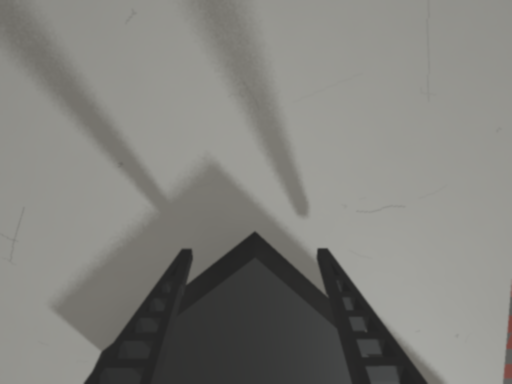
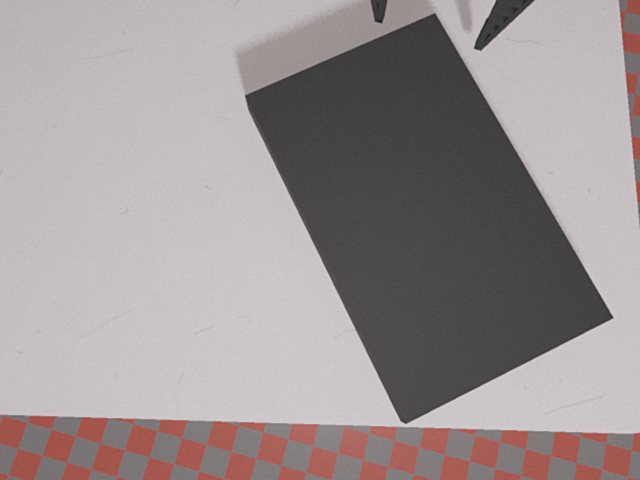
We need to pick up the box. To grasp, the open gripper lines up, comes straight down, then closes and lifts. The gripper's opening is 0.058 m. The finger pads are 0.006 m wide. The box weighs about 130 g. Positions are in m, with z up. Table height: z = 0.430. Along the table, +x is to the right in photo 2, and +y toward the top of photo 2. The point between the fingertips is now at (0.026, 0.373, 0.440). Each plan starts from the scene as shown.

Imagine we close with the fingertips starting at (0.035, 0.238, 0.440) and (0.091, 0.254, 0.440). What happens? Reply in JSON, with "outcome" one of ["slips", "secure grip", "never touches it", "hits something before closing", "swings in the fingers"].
{"outcome": "hits something before closing"}

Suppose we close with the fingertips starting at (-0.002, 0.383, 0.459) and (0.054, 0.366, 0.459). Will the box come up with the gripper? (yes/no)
no
